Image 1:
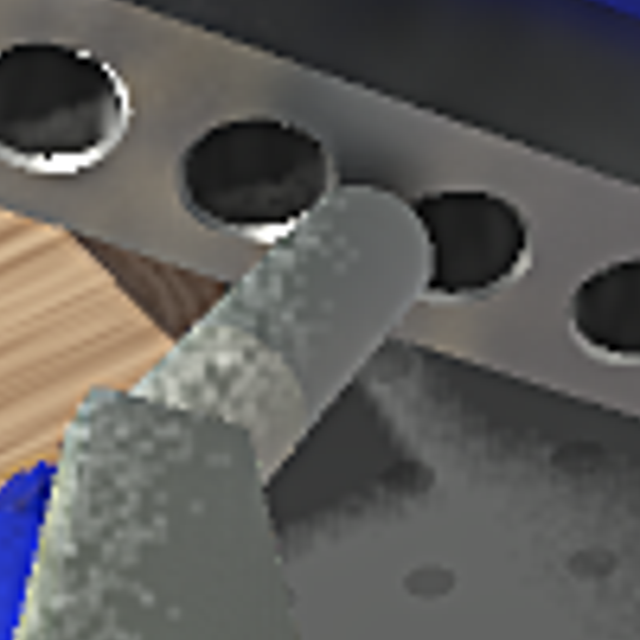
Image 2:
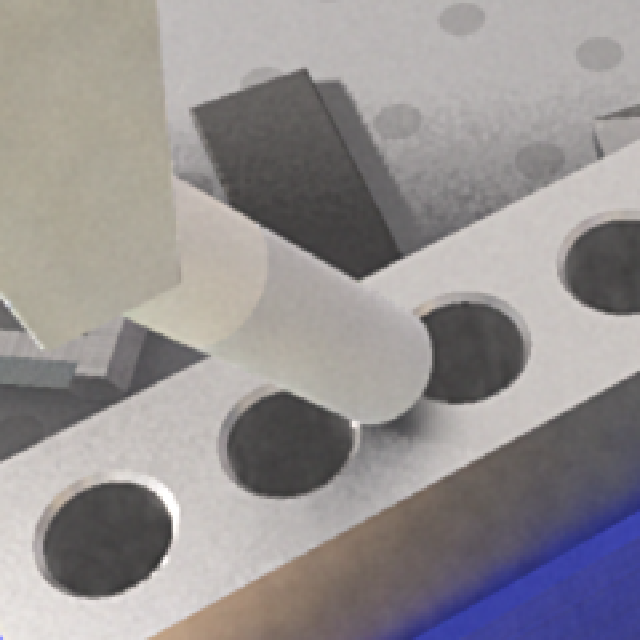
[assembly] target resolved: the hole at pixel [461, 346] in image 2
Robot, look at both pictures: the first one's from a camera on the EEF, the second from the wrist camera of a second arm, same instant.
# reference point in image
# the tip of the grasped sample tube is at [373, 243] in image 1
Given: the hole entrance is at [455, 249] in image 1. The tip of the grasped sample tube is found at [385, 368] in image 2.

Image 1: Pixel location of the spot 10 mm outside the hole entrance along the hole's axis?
[464, 333]

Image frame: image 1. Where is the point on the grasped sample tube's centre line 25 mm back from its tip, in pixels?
[239, 390]

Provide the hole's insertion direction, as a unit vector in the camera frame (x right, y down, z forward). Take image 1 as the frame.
[0.00, -0.64, 0.77]

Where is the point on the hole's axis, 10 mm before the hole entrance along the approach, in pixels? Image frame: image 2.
[451, 283]

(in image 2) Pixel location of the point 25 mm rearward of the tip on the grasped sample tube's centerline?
[218, 282]

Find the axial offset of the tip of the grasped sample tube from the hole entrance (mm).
2.8 mm

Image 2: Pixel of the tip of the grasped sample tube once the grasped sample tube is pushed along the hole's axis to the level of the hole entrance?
[389, 384]

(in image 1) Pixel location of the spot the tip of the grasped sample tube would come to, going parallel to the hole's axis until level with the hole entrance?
[372, 220]

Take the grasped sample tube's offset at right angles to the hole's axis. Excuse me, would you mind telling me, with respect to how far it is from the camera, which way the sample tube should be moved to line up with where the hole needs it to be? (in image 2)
Farther from the camera

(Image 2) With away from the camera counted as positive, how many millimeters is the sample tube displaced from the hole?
-2.9 mm

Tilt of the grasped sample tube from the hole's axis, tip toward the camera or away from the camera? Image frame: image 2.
Away

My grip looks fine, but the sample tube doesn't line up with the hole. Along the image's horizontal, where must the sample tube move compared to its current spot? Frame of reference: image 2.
To the right of it.

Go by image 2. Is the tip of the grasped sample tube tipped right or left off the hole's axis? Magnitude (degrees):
Right, 28°

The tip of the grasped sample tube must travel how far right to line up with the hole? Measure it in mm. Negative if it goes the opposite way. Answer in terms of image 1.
6.9
